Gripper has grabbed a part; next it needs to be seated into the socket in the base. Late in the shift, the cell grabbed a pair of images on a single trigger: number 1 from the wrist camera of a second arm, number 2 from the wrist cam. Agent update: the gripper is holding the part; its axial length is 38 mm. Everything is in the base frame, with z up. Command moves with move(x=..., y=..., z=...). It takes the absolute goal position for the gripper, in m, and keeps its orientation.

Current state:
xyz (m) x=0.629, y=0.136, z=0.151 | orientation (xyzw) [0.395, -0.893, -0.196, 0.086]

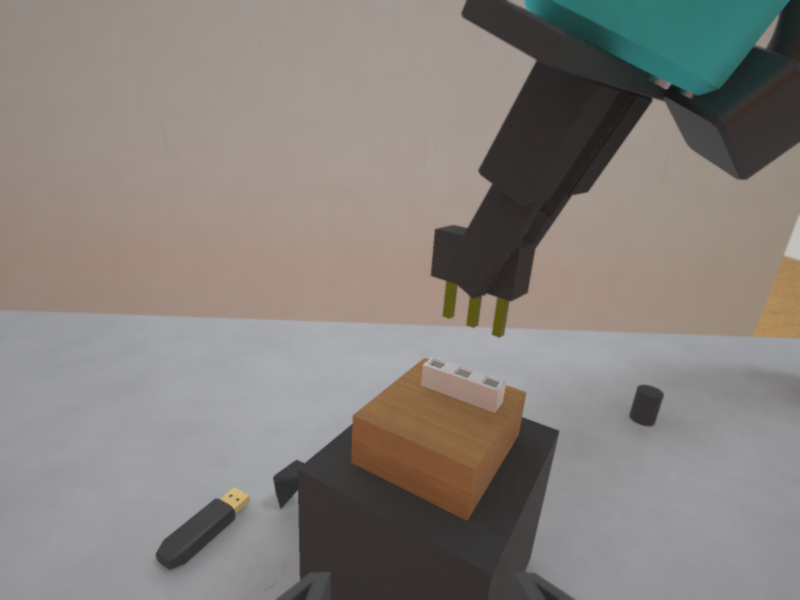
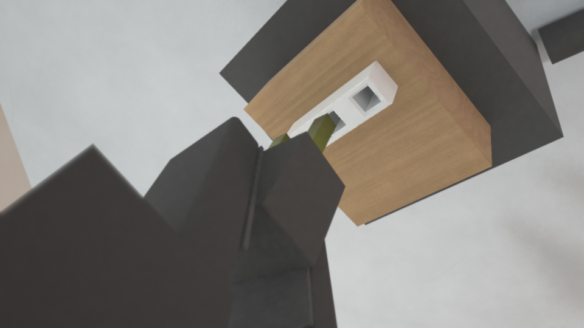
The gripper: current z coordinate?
0.151 m
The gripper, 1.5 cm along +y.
move(x=0.629, y=0.151, z=0.151)
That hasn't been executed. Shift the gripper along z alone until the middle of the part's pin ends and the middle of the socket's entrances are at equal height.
move(x=0.629, y=0.136, z=0.133)
